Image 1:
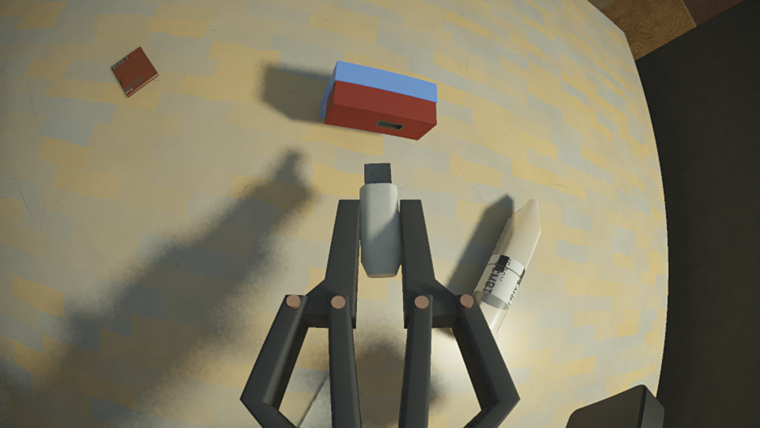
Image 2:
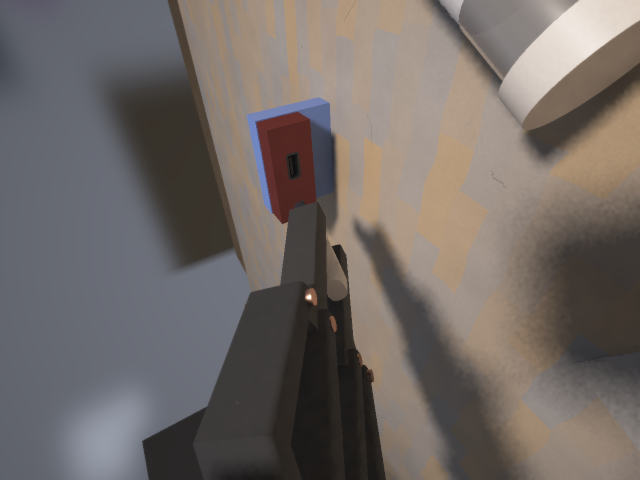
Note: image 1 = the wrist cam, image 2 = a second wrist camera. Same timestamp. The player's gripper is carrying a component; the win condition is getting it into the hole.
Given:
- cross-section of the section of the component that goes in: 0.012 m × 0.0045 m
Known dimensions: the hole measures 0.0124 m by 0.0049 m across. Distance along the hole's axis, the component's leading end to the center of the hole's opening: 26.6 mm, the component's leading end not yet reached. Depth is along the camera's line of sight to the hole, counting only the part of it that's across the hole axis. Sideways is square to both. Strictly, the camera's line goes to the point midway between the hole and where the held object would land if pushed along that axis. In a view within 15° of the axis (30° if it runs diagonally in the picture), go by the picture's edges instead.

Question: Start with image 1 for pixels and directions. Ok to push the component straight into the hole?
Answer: Not yet. Tilt the component's rear end 4° left and 14° away from the camera, pivoting on its tip. Roll it 20° clockwise, as seen from its rear end. Move the component 5 mm right and 11 mm away from the camera. Then push it straight in.
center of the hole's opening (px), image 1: (389, 125)
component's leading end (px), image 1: (377, 165)
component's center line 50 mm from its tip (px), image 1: (382, 272)
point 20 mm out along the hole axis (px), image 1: (388, 161)
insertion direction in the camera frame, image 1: [0.03, -0.98, 0.20]
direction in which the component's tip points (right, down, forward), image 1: [-0.04, -0.91, 0.42]
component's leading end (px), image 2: (303, 211)
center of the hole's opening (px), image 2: (293, 166)
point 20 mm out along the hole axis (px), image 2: (312, 182)
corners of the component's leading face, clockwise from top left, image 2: (293, 204), (302, 199), (313, 217), (304, 222)
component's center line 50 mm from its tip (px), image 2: (335, 288)
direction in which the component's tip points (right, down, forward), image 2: [-0.26, -0.61, 0.75]
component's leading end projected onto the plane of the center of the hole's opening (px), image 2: (280, 186)
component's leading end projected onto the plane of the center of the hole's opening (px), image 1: (379, 114)
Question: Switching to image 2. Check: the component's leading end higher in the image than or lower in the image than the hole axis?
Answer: lower
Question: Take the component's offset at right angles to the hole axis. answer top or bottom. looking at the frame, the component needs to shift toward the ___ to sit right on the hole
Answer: top
